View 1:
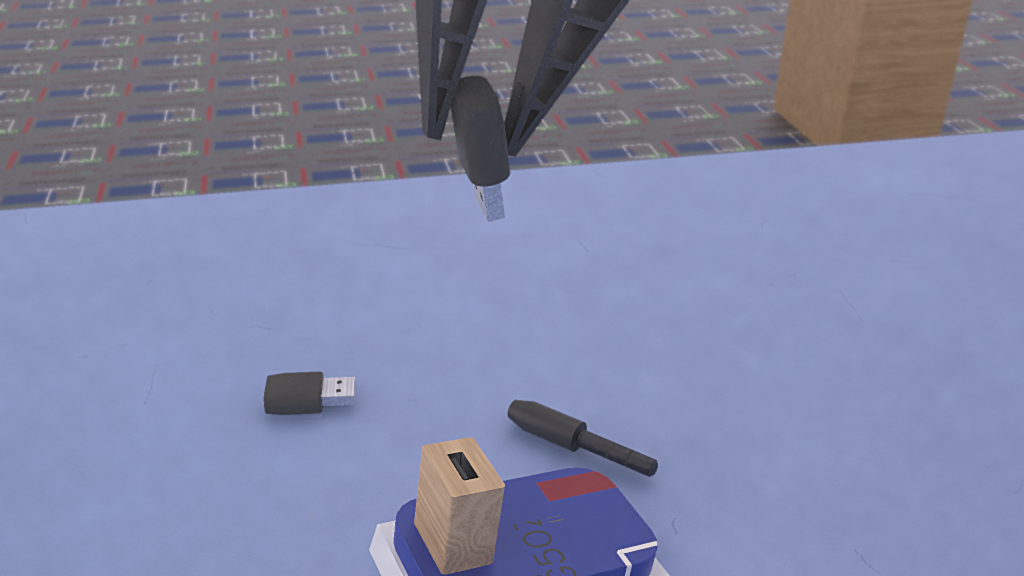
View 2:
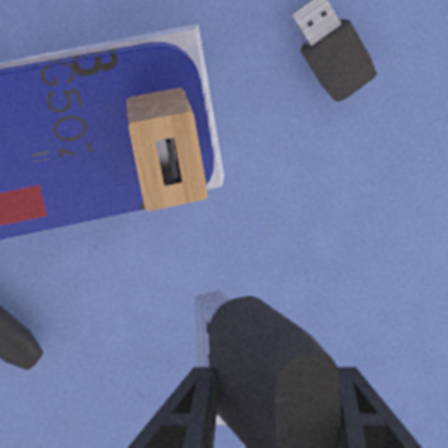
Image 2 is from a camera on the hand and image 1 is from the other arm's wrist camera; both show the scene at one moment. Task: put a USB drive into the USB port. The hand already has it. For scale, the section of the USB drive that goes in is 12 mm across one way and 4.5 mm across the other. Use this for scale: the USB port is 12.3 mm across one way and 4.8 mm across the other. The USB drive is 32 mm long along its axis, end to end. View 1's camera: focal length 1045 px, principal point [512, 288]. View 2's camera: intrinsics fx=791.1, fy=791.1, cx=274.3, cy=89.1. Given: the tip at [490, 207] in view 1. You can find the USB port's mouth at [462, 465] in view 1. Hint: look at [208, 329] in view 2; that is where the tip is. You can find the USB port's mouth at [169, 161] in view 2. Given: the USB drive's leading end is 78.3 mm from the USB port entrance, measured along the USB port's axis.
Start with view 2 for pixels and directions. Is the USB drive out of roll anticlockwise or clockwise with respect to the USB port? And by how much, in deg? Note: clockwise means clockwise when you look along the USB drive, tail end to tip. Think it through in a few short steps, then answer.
Across its tip, its midline runs from [195, 332] to [221, 325]
Matched to the USB port, that would run from [195, 334] to [221, 323]
So it's rolled about 8° clockwise
Final answer: clockwise, 8°
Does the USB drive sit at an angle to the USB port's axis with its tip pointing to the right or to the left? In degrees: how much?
left, 17°
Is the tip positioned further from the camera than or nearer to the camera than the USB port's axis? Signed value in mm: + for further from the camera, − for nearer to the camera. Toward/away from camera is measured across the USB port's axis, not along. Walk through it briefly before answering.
View 2: tip at [208, 329], USB port at [169, 161]
View 1: tip at [490, 207], USB port at [462, 465]
Let g be the gap along the axis, d the offset away from view 2's camera, and s the offset to the right in view 2
s ≈ 0.1 mm
In view 2 it looks 27.2 mm out along the axis: 0.31 g + 0.95 d = 27.2
In view 1 it looks 63.6 mm out along the axis: 0.79 g + 0.53 d - 0.3 s = 63.6
Solving: g = 78.5 mm, d = 3.0 mm
Final answer: 3.0
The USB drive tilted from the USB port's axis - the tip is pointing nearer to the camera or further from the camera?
further
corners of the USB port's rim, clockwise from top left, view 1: [446, 454], [462, 451], [479, 477], [463, 480]
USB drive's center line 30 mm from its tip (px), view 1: [475, 101]
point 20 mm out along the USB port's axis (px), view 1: [470, 407]
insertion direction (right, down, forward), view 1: [-0.13, 0.88, 0.46]
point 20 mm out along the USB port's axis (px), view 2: [175, 188]
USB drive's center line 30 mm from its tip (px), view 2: [300, 411]
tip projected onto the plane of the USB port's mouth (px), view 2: [172, 172]
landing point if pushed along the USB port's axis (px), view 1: [458, 459]
